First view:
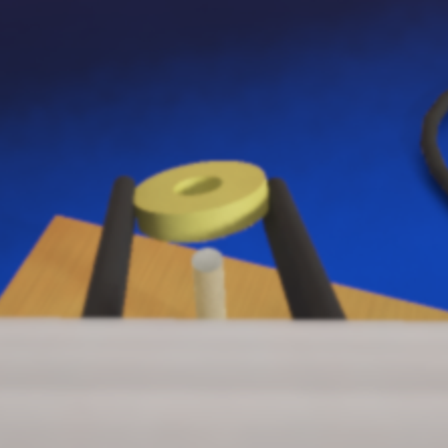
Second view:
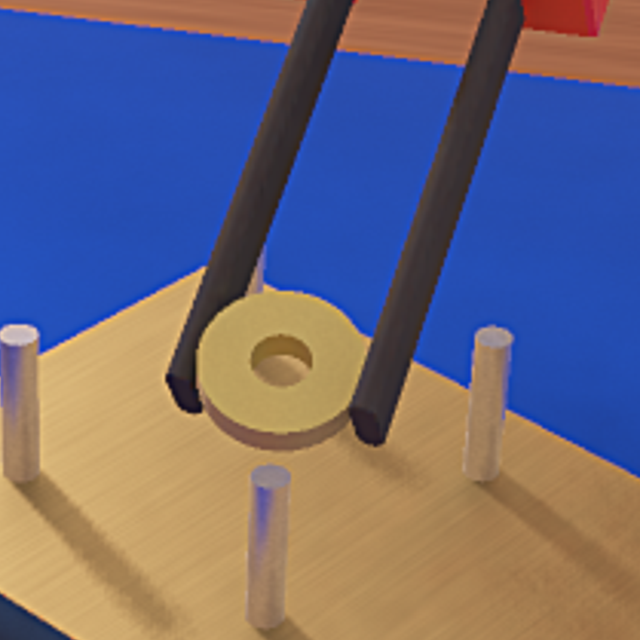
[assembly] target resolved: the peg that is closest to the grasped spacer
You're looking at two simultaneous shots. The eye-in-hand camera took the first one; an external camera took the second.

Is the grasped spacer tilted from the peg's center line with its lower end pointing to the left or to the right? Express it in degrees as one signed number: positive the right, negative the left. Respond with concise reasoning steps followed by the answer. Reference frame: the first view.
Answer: Lower end at [203, 213]
10 mm back along its center line: [194, 161]
If it were straight, that would be at [200, 172]
The difference has a component of 5.4 px to the left
At about 5.73 px/mm, that's 5.4 / 5.73 = 0.9 mm
Its tail end leans asin(0.9 / 10) = 5° that way, so its lower end points to the right
Answer: 5
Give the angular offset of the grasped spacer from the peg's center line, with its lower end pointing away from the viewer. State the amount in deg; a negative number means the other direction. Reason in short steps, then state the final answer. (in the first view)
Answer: If it were straight, the grasped spacer would be seen about 44° from end-on
It's seen about 68° from end-on
Its tail end leans 68 - 44 = 24° away from the viewer, so its lower end points toward the viewer
Answer: -24
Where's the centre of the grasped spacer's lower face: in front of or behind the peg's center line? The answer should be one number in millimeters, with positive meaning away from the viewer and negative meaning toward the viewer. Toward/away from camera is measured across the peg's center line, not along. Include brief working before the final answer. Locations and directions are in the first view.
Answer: The first view: lower end at [203, 213], peg at [207, 260]
The second view: lower end at [281, 381], peg at [270, 476]
Let g be the gap along the axis, d the offset away from the first view's camera, and s the offset to the right in the first view
s ≈ -0.2 mm
In the first view it looks 8.2 mm out along the axis: 0.66 g + 0.75 d = 8.2
In the second view it looks 13.8 mm out along the axis: 0.81 g - 0.56 d + 0.18 s = 13.8
Solving: g = 15.3 mm, d = -2.5 mm
Answer: -2.5
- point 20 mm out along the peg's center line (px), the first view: [202, 184]
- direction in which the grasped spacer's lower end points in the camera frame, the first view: [0.17, 0.96, 0.24]
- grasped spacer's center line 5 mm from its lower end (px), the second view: [281, 362]
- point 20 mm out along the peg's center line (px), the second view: [275, 363]
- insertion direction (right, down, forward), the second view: [-0.07, 0.81, 0.59]
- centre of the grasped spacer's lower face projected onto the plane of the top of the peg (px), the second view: [277, 467]
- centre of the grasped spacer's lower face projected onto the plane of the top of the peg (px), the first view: [207, 270]
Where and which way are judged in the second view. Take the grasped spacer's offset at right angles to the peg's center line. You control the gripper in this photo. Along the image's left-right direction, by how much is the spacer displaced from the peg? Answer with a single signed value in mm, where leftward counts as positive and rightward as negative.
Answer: -0.9 mm
